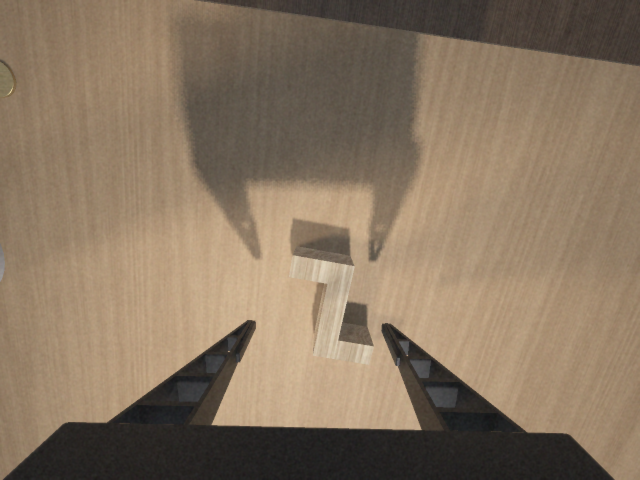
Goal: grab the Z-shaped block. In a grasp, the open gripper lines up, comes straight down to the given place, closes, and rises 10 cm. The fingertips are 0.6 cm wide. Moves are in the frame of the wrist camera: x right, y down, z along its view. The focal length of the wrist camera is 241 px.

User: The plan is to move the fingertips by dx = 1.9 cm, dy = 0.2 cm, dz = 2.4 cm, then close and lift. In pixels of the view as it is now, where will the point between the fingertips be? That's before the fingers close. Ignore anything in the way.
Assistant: (343, 317)

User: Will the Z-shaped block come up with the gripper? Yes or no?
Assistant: Yes

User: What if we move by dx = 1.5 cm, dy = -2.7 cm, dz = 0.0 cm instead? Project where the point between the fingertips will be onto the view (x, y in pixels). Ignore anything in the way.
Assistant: (339, 285)

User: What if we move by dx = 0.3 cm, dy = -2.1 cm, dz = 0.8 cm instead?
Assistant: (323, 293)
